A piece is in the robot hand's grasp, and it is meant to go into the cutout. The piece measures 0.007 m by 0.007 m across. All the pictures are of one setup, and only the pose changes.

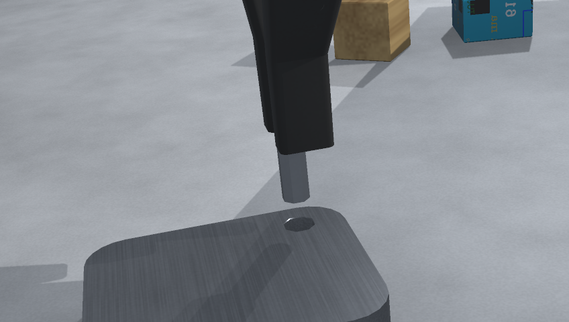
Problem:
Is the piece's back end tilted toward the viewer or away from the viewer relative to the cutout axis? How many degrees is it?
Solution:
0°

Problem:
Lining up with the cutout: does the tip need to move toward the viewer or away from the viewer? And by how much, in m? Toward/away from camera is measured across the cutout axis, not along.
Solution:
0.0000 m

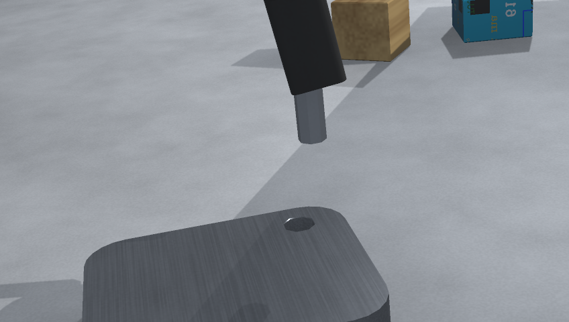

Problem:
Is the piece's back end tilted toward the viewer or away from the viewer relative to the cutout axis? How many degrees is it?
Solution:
0°

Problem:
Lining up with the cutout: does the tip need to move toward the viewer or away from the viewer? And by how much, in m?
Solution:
0.0008 m toward
